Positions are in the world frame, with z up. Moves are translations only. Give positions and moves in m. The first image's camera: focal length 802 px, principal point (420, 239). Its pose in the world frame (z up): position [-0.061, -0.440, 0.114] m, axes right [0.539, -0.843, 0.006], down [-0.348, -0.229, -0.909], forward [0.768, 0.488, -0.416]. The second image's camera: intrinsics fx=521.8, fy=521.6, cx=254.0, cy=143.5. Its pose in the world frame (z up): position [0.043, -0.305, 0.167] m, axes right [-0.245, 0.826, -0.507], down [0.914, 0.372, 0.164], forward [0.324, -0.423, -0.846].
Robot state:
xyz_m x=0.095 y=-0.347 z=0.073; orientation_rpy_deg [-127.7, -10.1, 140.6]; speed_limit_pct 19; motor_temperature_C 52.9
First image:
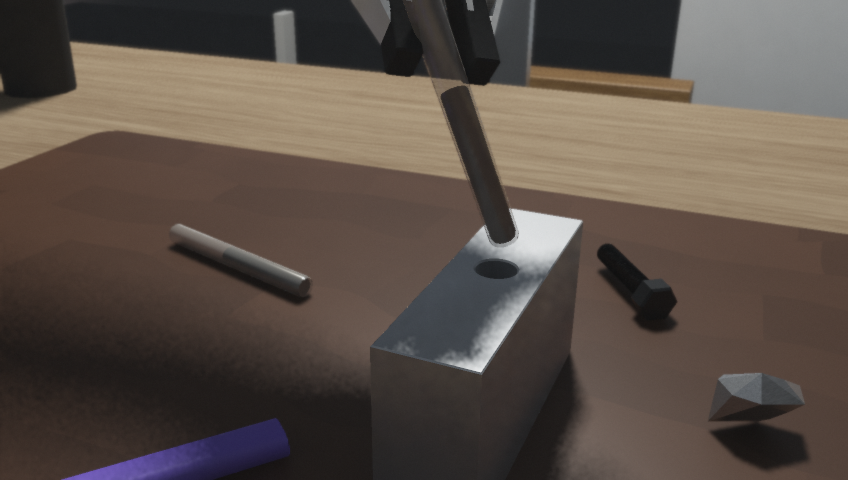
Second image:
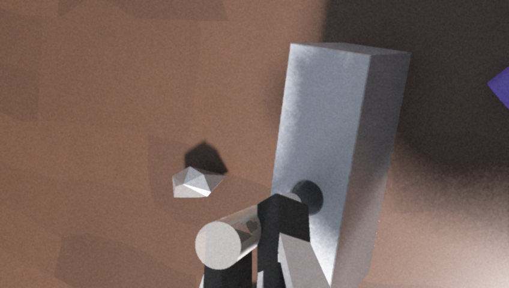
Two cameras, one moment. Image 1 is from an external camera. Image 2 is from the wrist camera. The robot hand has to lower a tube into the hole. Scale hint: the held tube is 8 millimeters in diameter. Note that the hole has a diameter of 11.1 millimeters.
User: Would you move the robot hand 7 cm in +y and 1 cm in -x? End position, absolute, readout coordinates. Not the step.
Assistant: x=0.085 y=-0.277 z=0.073
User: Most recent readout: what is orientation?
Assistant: [-127.7, -10.1, 140.6]
